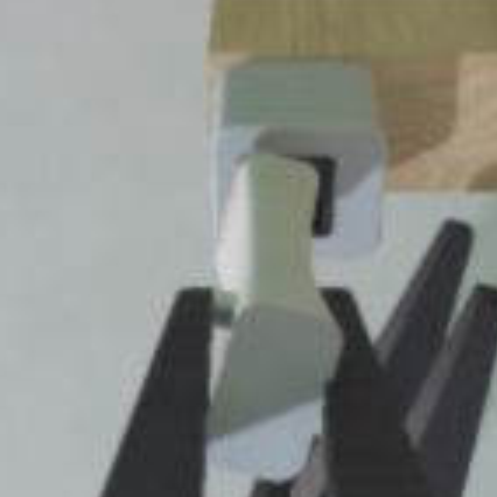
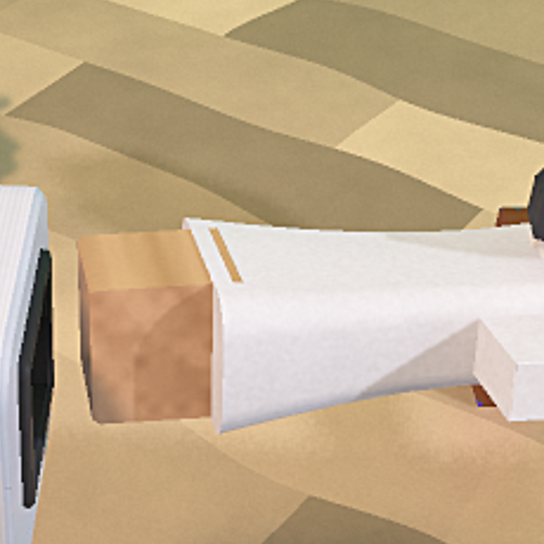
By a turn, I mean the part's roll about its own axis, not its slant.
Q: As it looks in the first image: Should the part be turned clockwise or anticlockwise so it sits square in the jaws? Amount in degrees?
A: 15 degrees anticlockwise
